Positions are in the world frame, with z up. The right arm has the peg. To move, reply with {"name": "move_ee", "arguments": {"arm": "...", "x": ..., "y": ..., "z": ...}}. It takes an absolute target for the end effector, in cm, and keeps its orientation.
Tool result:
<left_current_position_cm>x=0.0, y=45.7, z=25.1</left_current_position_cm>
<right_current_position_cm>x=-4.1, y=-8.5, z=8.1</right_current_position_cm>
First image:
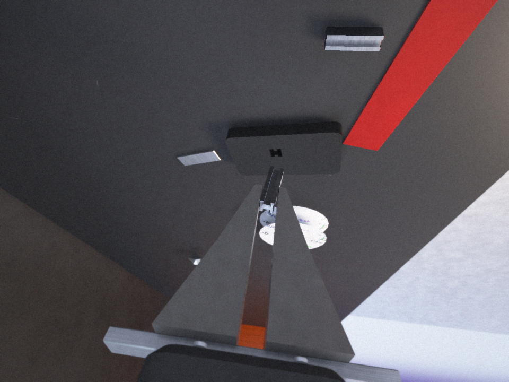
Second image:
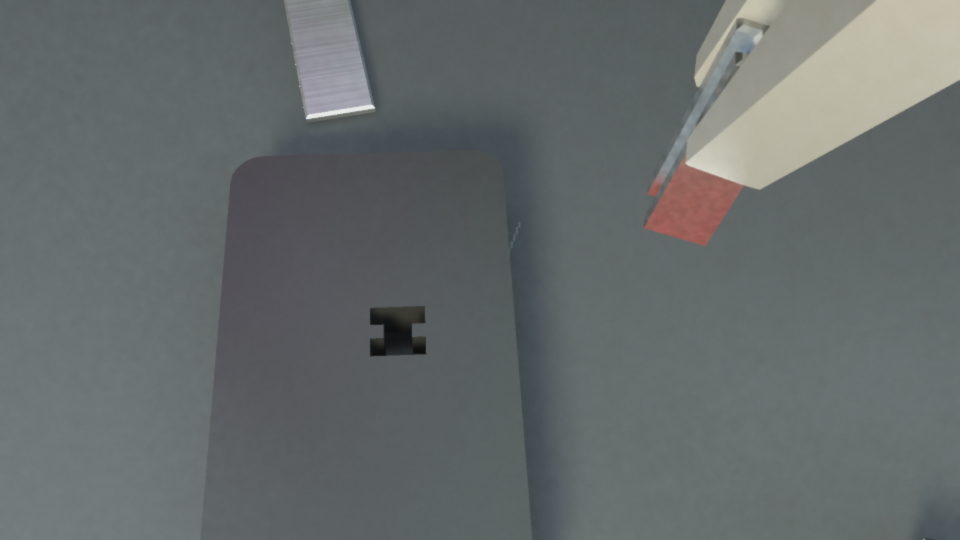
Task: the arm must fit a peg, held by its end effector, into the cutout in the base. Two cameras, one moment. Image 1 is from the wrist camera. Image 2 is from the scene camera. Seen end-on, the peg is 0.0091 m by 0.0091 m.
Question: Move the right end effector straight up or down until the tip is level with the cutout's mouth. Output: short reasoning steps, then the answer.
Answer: Now at x=-4.1, y=-8.5, z=8.1
Move by x=0.0, y=0.0, z=-5.2
x: -4.1 + 0.0 = -4.1
y: -8.5 + 0.0 = -8.5
z: 8.1 - 5.2 = 2.9
=> {"name": "move_ee", "arguments": {"arm": "right", "x": -4.1, "y": -8.5, "z": 2.9}}
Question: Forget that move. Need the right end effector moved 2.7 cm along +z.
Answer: {"name": "move_ee", "arguments": {"arm": "right", "x": -4.1, "y": -8.5, "z": 10.8}}
